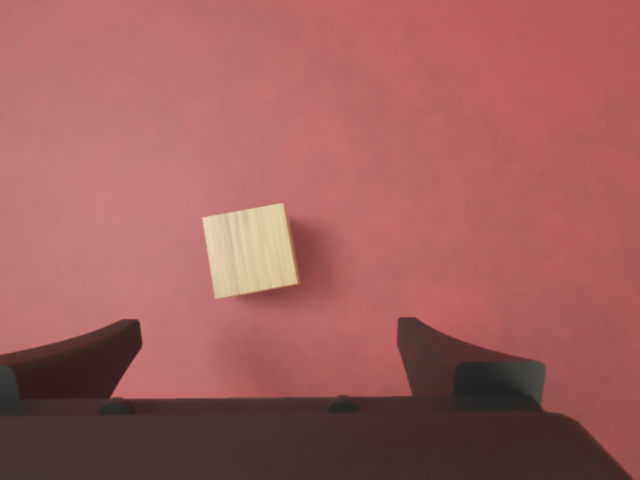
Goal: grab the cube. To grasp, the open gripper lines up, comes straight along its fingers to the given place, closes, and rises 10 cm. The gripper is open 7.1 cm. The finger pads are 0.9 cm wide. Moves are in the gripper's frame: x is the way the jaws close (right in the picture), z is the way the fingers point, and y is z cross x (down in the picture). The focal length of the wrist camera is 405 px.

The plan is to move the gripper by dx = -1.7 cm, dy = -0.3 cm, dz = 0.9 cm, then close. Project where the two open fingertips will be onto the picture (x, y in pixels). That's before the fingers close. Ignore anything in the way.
(95, 310) and (334, 309)

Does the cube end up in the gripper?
No.

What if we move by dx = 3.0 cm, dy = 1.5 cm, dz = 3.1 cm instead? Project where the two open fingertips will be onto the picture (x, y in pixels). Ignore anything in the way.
(264, 332) and (461, 330)

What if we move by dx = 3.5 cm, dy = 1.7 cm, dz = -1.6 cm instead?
(263, 425) and (547, 423)

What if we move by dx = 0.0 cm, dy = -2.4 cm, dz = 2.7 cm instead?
(168, 228) and (383, 227)
